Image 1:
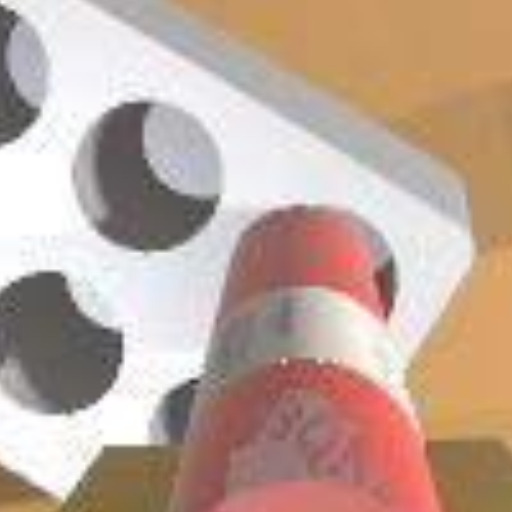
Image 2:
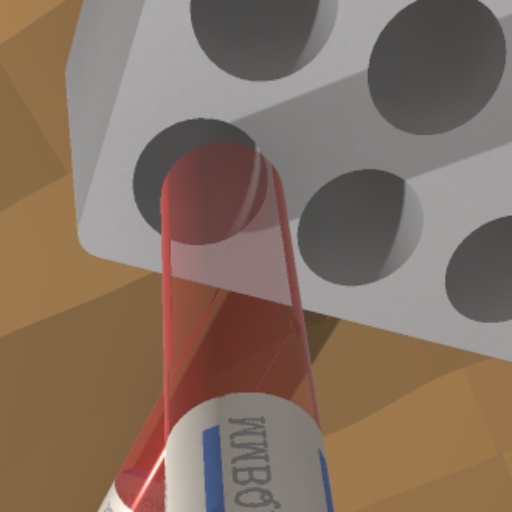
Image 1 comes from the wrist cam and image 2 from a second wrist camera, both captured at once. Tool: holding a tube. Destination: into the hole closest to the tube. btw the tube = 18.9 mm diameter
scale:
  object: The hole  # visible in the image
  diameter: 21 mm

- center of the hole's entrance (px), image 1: [320, 281]
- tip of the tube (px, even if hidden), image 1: [298, 274]
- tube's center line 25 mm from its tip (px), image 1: [299, 311]
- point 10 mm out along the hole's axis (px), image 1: [315, 296]
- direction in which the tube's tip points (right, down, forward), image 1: [-0.01, -0.28, 0.96]
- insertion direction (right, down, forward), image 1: [0.07, -0.29, 0.95]
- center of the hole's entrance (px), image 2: [200, 184]
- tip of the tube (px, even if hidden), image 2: [222, 197]
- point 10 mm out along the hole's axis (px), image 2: [208, 216]
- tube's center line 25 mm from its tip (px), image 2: [230, 290]
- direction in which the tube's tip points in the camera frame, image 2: [-0.07, -0.73, 0.68]
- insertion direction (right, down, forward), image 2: [-0.15, -0.70, 0.69]
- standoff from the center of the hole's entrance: 2.7 mm
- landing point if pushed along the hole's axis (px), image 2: [220, 188]
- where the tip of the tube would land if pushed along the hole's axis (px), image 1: [300, 270]
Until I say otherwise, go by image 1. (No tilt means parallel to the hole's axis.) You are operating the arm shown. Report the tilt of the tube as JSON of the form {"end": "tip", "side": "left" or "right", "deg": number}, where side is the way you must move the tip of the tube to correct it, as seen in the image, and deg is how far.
{"end": "tip", "side": "right", "deg": 5}
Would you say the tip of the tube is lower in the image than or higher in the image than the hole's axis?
higher
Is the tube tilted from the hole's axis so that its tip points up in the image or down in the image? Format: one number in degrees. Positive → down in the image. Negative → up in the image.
+1
